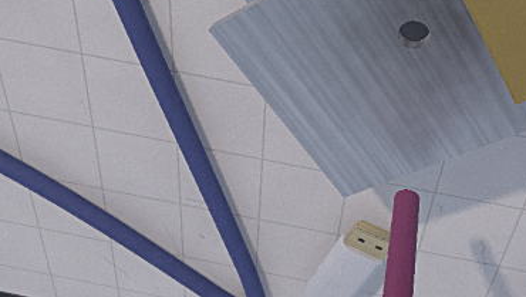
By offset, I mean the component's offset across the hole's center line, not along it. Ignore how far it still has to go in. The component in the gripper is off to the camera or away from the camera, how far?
Away from the camera, 37.0 mm.
